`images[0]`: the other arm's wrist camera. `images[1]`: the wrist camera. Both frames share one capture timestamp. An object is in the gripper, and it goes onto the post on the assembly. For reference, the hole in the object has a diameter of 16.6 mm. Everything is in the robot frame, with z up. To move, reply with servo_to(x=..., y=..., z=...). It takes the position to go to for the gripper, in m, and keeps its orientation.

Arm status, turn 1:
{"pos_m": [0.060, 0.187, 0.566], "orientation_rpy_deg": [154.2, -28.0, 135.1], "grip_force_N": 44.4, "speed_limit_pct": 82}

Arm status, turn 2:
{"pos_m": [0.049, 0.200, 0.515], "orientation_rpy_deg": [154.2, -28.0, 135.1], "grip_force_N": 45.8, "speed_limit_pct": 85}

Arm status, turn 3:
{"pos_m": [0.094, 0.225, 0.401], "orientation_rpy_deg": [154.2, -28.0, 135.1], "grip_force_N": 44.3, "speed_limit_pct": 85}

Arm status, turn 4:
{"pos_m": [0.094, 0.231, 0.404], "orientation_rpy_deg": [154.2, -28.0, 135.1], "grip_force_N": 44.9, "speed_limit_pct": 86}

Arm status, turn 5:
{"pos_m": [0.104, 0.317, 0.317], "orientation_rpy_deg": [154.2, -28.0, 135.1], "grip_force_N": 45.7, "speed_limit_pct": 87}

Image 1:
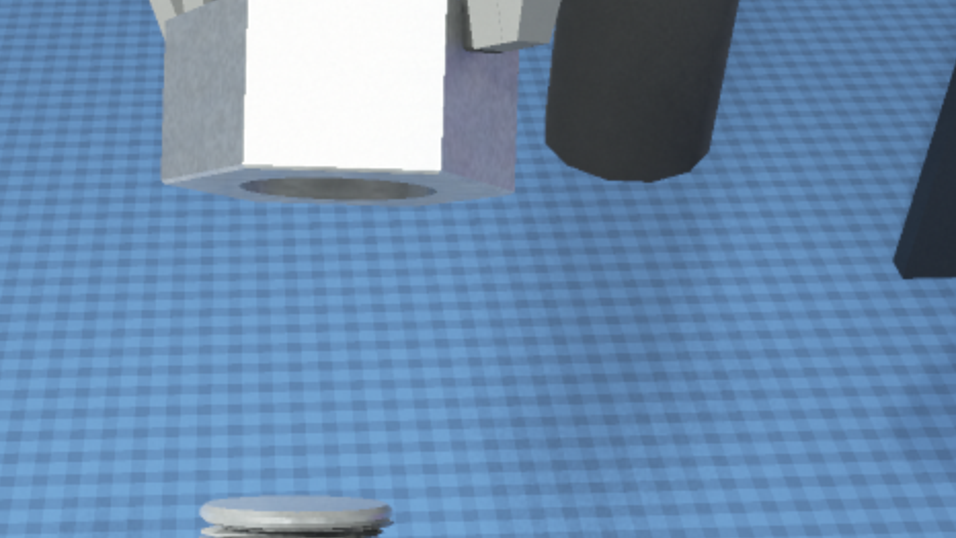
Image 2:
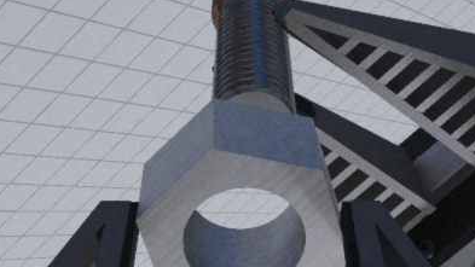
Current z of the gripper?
0.317

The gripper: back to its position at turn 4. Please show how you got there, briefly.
Now at [0.104, 0.317, 0.317]
Move by [-0.010, -0.086, 0.087]
x: 0.104 - 0.010 = 0.094
y: 0.317 - 0.086 = 0.231
z: 0.317 + 0.087 = 0.404
Answer: servo_to(x=0.094, y=0.231, z=0.404)
